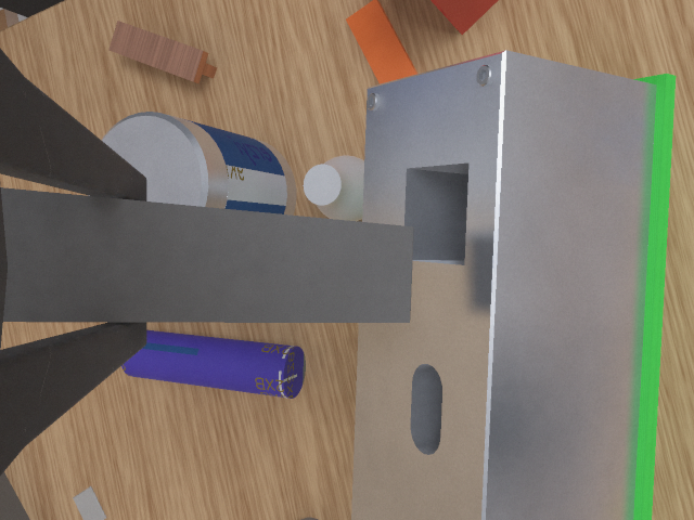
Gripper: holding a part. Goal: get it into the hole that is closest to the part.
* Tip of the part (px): (386, 274)
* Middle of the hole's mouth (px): (433, 214)
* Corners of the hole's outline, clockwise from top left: (406, 168), (469, 162), (464, 265), (402, 259)
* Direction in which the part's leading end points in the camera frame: [0.84, 0.05, 0.54]
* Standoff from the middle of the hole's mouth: 19 mm
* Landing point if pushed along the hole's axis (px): (442, 273)
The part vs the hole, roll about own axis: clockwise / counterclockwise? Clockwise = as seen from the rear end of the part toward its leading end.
Counterclockwise
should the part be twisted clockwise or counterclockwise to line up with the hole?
clockwise
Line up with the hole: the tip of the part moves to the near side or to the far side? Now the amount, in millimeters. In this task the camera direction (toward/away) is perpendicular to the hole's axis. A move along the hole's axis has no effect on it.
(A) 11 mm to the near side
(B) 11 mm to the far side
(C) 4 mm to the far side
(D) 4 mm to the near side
C
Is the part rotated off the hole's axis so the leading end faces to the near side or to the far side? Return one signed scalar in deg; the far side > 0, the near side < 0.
0
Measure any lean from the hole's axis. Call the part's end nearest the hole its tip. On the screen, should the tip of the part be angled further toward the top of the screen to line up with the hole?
Yes
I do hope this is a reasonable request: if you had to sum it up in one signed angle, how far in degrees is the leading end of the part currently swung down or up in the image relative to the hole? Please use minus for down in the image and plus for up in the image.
-2°
